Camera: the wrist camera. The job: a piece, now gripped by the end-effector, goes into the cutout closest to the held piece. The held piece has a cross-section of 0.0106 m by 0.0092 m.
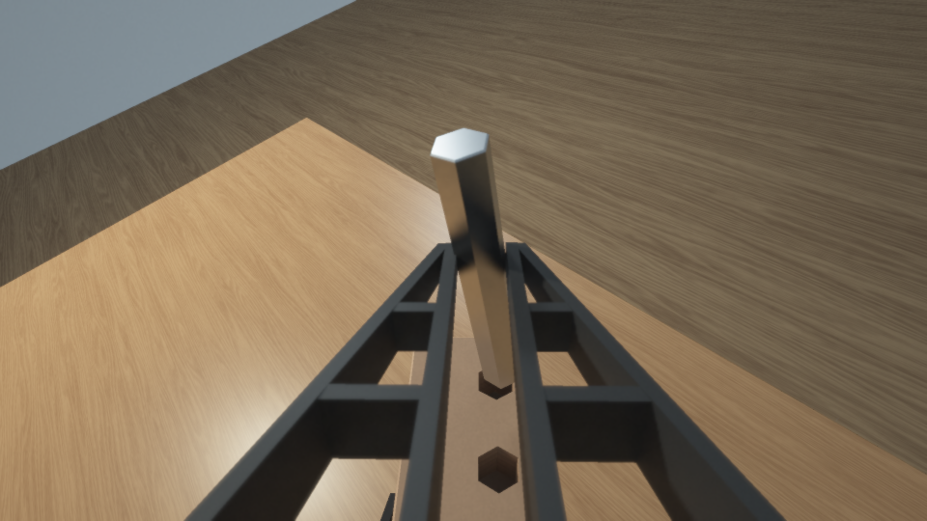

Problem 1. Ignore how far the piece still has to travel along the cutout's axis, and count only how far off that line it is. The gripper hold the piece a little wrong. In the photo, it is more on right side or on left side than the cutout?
Right side

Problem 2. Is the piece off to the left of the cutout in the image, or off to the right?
It's off to the right.

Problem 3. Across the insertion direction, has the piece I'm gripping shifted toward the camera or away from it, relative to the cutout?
It has shifted toward the camera.

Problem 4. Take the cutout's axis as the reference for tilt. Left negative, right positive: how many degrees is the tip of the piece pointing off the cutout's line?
8°

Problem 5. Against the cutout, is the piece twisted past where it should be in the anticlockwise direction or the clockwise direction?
clockwise

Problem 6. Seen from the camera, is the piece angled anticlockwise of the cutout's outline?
No
